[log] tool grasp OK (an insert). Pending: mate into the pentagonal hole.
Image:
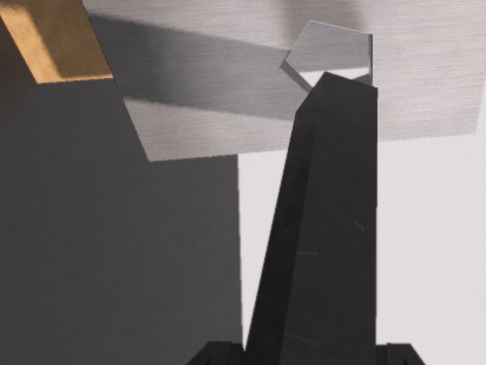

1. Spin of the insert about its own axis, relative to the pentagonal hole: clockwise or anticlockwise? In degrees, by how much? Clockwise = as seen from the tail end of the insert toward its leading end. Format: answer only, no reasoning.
1.3 degrees clockwise
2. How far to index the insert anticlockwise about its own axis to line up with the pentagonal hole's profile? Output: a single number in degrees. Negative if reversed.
1.3
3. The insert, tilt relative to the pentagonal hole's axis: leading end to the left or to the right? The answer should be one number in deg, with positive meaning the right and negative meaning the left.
6.4
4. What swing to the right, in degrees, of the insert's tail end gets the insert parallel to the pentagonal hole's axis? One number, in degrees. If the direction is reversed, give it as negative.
6.4
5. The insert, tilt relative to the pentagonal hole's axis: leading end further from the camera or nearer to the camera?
further
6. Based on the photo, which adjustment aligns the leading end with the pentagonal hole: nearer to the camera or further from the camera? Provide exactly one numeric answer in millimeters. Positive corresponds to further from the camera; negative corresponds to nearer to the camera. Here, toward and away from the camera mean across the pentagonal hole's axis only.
-9.2
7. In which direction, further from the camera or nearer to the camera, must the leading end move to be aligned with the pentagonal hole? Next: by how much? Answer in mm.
9.2 mm nearer
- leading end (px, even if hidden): [341, 110]
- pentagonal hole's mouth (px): [330, 65]
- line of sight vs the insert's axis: 27.5 degrees
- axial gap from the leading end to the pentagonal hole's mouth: 12.7 mm
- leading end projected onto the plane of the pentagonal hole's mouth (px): [337, 87]
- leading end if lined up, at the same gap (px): [333, 88]
